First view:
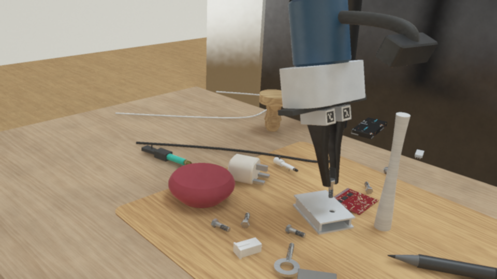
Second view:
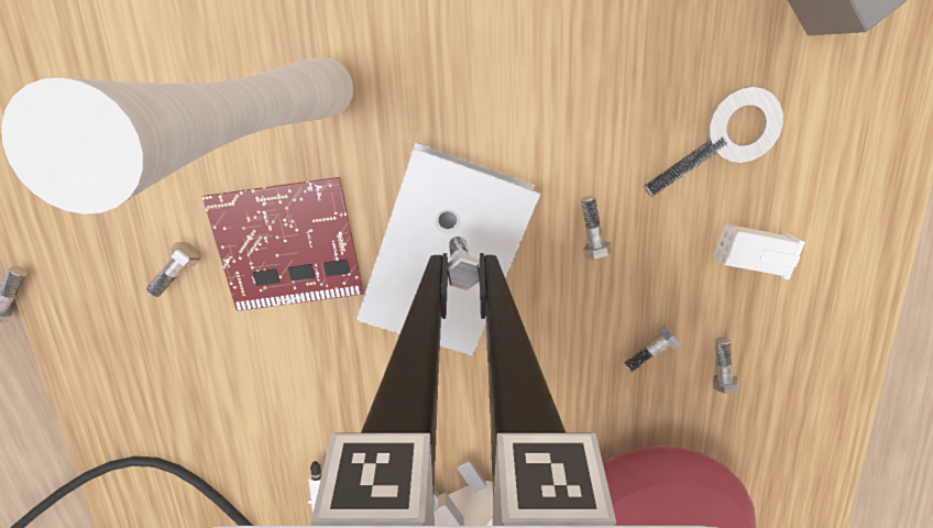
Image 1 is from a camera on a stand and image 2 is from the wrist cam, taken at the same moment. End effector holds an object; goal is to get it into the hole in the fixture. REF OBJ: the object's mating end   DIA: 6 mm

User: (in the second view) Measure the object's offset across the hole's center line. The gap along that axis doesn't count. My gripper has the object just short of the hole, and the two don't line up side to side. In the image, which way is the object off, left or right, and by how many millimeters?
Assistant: Right, 2.9 mm

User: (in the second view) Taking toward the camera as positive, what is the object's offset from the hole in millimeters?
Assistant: -2.6 mm

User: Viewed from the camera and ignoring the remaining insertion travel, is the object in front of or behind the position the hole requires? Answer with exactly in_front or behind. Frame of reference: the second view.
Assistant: behind

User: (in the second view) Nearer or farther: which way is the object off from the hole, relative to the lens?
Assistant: Farther

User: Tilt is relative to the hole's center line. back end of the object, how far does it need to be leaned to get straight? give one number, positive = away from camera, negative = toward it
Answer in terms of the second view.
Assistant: -5.1°

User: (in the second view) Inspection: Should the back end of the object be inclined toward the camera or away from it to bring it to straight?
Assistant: The back end should be inclined 5.1° toward the camera.

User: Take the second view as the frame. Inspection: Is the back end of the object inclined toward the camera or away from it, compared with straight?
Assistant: The back end is inclined 5.1° away from the camera.

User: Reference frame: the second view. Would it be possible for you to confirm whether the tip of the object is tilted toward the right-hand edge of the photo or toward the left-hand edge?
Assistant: It is tilted toward the left-hand edge.
